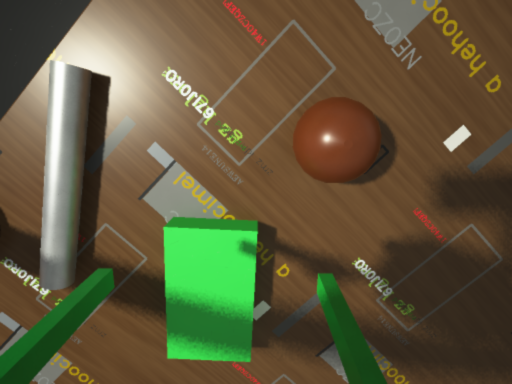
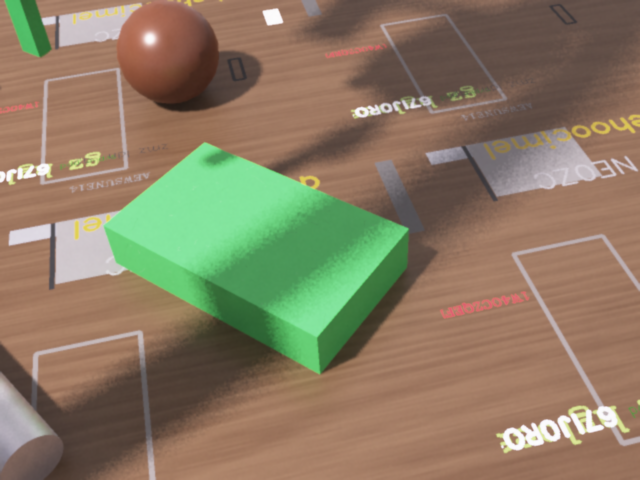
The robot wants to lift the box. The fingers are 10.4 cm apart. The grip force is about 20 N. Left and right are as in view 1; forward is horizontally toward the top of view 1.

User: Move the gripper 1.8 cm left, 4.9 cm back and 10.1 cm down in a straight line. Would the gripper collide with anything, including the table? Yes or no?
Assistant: No
